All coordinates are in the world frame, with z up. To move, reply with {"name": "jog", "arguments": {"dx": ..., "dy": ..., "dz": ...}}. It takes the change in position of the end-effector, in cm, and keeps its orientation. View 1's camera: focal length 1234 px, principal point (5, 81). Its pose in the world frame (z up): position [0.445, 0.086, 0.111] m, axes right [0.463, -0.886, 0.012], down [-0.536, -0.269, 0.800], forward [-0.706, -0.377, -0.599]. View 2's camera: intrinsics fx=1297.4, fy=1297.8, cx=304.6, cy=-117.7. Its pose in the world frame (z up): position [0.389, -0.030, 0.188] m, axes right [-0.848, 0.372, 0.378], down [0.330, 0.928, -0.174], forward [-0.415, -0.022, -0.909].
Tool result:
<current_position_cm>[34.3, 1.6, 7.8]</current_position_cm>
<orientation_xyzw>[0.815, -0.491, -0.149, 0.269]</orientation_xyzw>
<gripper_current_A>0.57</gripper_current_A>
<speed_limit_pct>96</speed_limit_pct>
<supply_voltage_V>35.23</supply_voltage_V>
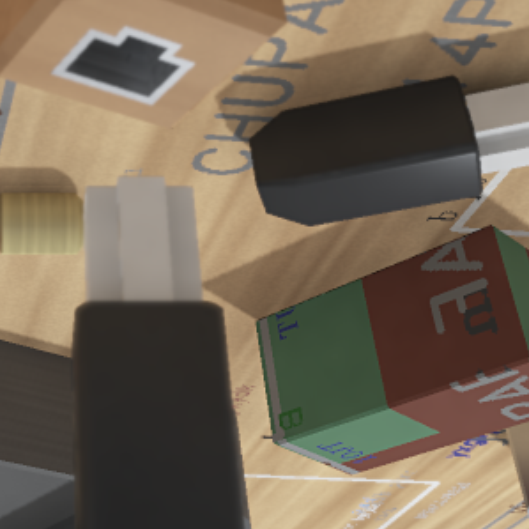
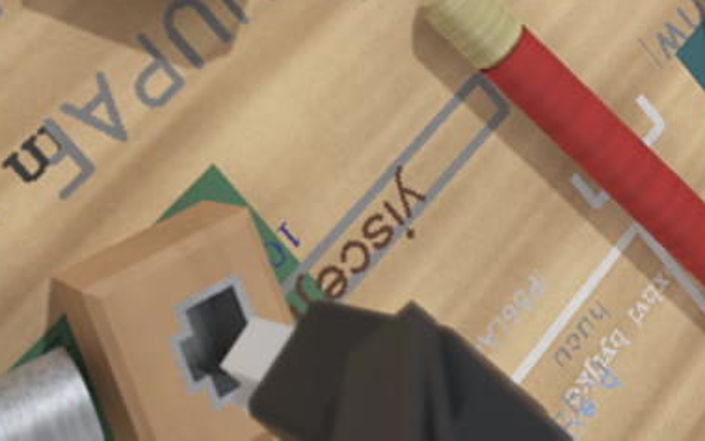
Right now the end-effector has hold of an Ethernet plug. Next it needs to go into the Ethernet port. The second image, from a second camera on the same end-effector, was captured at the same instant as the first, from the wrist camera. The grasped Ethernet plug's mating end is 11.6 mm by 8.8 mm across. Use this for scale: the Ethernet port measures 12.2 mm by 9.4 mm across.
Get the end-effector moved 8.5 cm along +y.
{"name": "jog", "arguments": {"dx": 0.0, "dy": 8.5, "dz": 0.0}}

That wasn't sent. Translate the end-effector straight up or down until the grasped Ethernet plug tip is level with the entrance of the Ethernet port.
{"name": "jog", "arguments": {"dx": 0.0, "dy": 0.0, "dz": -1.9}}
